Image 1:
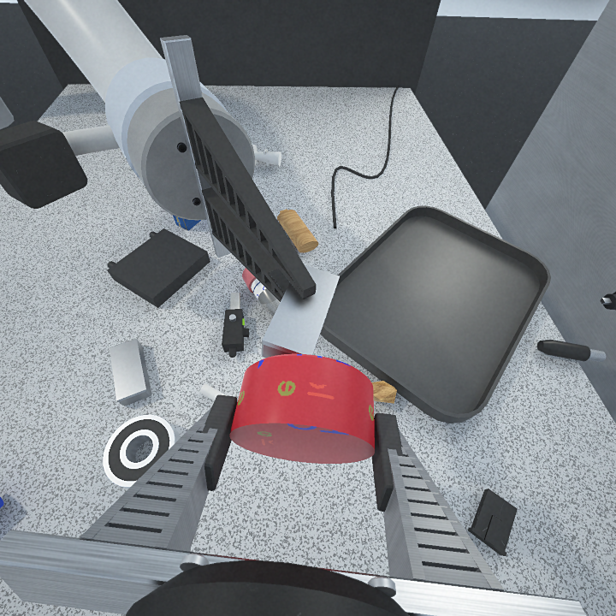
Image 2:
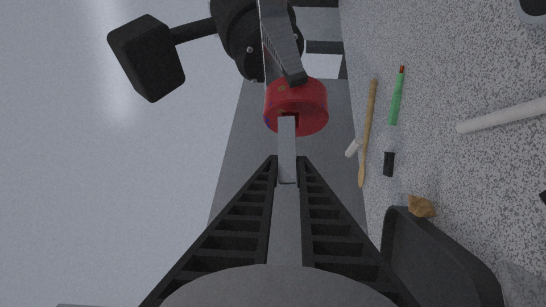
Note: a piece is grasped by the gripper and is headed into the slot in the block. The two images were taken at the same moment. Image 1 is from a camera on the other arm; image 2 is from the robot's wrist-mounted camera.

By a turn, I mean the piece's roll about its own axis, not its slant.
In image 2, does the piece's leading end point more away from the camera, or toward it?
away
